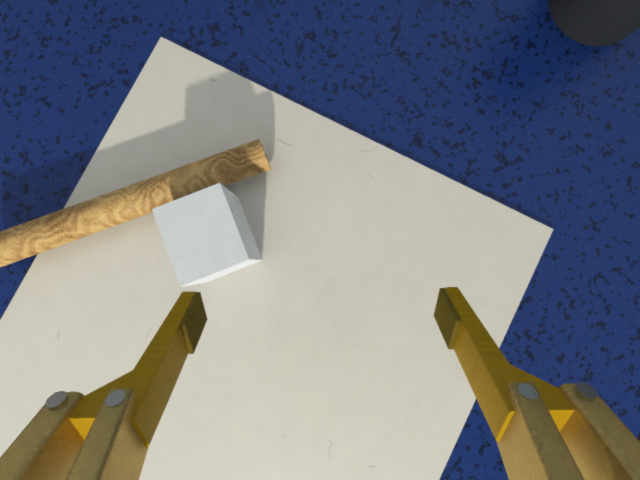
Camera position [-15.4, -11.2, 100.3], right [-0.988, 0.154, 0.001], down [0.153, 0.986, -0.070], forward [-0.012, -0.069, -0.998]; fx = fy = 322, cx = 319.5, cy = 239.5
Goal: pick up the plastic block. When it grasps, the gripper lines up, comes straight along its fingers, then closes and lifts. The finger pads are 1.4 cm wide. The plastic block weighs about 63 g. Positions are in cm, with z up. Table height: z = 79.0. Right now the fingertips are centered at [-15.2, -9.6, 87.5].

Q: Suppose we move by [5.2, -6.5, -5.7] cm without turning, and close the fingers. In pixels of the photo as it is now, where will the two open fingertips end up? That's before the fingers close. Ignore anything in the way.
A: [135, 194] and [292, 191]

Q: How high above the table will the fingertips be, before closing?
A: 2.8 cm

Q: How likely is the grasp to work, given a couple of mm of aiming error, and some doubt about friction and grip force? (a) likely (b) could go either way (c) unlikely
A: a

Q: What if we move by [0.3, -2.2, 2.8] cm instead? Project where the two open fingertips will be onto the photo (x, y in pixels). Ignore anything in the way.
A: [154, 247] and [447, 243]

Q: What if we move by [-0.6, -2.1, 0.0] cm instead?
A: [212, 250] and [441, 246]

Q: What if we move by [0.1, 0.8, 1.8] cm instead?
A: [184, 335] and [455, 331]

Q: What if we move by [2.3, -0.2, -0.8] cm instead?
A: [157, 307] and [375, 303]

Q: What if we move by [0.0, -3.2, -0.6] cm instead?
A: [199, 225] and [417, 222]

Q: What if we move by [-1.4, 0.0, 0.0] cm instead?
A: [240, 299] and [472, 295]

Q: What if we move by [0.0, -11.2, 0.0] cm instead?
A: [169, 37] and [388, 33]

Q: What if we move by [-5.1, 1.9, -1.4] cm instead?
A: [338, 327] and [548, 323]
